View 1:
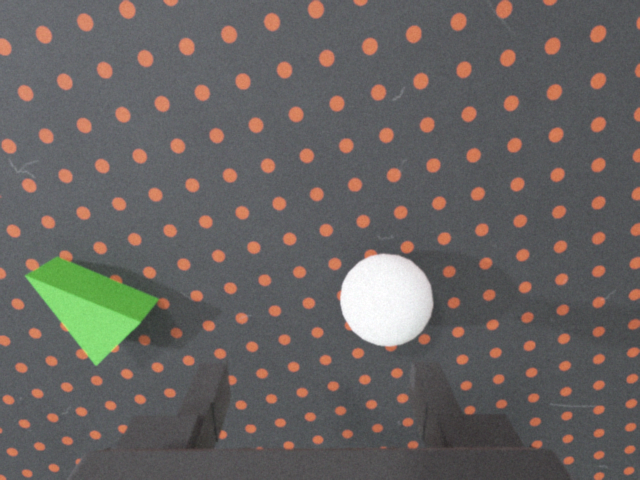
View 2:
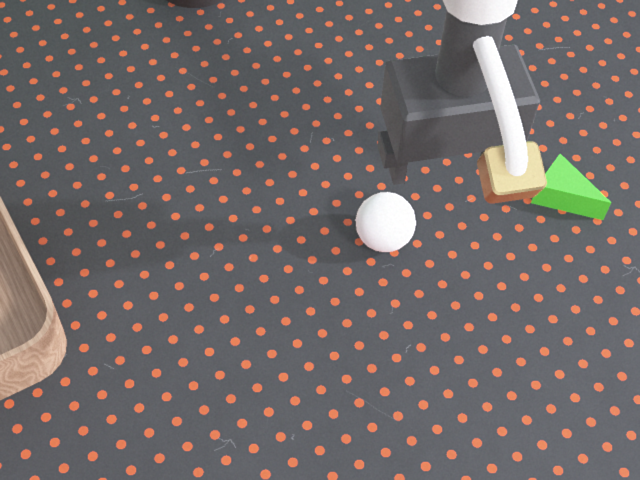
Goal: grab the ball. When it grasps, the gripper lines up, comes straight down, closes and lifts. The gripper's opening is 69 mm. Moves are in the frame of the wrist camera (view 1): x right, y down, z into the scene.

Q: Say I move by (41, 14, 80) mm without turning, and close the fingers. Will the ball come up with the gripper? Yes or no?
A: No
